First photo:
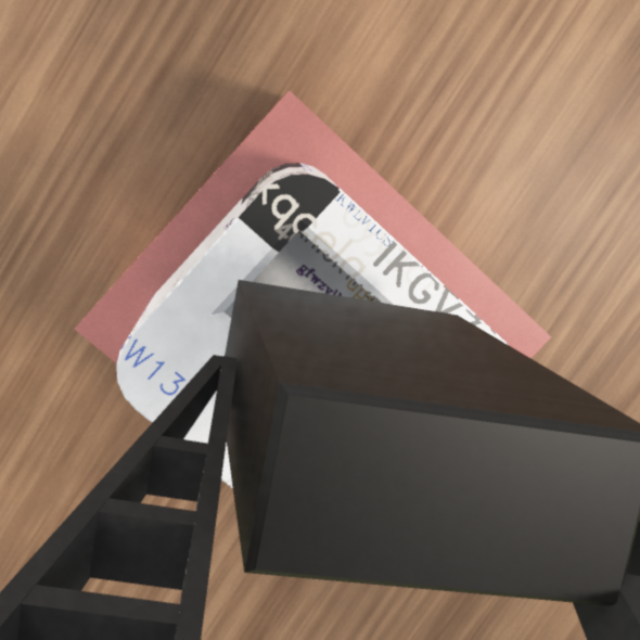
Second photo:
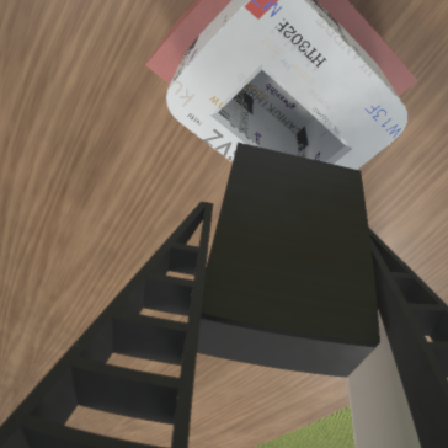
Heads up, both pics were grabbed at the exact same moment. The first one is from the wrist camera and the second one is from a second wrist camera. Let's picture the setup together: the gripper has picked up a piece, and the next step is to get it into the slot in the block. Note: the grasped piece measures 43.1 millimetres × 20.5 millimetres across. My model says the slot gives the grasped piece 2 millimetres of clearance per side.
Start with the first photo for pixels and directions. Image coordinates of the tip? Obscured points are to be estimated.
(339, 348)
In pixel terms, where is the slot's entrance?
(340, 343)
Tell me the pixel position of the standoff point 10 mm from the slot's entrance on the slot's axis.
(345, 357)
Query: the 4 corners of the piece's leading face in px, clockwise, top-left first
(241, 284), (450, 317), (431, 409), (224, 381)
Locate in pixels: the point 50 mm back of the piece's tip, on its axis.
(415, 445)
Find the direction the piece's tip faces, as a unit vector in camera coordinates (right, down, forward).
[-0.16, -0.12, 0.98]
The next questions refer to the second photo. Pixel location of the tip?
(292, 177)
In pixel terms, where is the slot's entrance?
(284, 132)
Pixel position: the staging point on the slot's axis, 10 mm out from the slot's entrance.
(285, 145)
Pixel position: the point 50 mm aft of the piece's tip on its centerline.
(284, 296)
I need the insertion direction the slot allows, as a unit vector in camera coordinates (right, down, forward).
[0.01, -0.54, 0.84]
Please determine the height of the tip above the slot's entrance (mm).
21.9 mm
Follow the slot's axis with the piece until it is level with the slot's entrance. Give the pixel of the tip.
(289, 144)
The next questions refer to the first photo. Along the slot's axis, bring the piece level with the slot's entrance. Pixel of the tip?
(329, 319)
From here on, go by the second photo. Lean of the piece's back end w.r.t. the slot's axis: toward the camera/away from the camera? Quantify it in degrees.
away, 2°
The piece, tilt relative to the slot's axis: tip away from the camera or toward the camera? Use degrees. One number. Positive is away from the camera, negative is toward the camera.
-2
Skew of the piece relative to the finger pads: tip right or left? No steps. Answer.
right
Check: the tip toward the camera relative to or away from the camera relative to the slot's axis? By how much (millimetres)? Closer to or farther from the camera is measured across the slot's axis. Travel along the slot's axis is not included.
away, 5.8 mm
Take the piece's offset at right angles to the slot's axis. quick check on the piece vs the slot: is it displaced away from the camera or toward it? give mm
away from the camera, 5.8 mm
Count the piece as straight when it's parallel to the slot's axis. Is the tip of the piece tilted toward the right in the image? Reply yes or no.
yes
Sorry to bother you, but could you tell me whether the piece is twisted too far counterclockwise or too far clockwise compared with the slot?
Counterclockwise
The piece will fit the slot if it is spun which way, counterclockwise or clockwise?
clockwise
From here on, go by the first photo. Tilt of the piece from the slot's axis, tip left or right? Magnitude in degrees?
left, 6°
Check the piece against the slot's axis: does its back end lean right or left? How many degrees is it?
right, 6°
